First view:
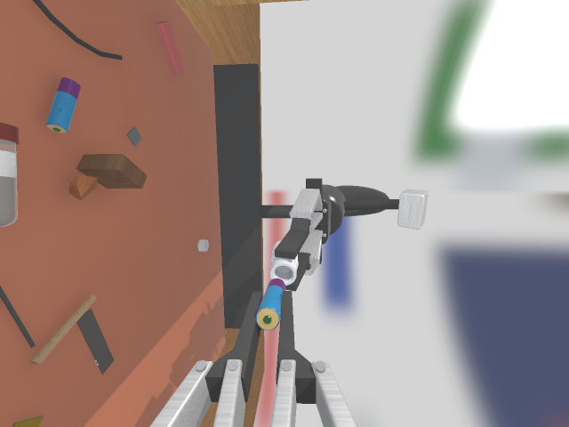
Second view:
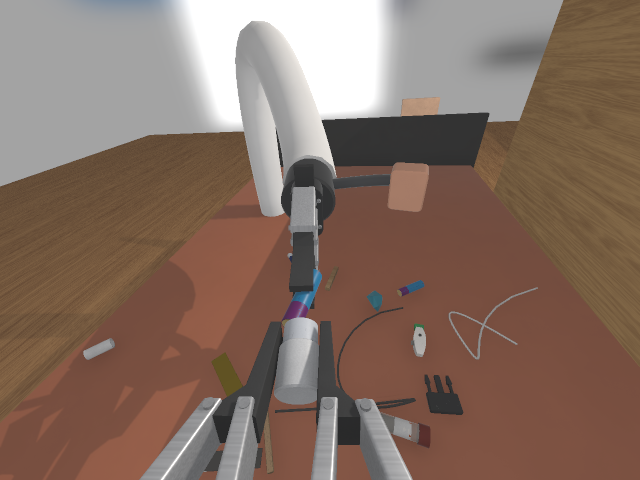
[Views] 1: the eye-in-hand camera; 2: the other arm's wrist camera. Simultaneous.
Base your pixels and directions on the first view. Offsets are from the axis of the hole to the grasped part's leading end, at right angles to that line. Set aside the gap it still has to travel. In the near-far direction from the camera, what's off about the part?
It's too far from the camera.

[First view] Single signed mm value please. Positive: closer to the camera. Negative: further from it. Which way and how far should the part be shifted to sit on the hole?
8

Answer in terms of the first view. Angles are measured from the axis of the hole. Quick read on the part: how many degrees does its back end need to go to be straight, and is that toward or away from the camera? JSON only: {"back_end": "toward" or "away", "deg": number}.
{"back_end": "away", "deg": 17}

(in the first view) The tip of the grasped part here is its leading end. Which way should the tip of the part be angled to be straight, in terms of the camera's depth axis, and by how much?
Toward the camera, 17°

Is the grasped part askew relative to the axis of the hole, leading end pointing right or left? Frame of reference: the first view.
right

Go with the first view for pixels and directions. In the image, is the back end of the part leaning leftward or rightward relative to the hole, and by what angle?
Leftward, 3°

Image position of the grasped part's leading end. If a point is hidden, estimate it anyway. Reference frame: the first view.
[276, 286]

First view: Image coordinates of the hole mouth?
[283, 274]

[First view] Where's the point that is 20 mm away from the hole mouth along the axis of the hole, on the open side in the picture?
[282, 291]

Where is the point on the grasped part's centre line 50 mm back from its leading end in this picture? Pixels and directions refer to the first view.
[267, 319]

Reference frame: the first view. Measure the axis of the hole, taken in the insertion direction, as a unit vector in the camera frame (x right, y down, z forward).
[0.04, -0.35, 0.94]

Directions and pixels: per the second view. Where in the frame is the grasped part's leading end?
[290, 325]

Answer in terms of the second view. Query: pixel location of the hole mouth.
[301, 327]

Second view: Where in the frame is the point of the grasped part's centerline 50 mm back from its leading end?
[314, 274]

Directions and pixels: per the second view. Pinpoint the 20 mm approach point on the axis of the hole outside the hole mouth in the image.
[302, 302]

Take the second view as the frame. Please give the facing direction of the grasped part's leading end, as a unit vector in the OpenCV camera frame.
[-0.29, 0.58, -0.76]

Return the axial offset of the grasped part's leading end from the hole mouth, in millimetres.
5 mm

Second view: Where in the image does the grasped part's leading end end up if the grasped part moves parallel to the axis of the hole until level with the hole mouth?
[290, 332]

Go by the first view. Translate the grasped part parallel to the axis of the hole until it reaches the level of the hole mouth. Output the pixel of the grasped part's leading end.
[277, 282]

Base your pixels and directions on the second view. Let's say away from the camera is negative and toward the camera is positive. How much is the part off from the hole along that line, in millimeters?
-6 mm

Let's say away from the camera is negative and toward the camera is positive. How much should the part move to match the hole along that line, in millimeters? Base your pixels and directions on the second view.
+6 mm
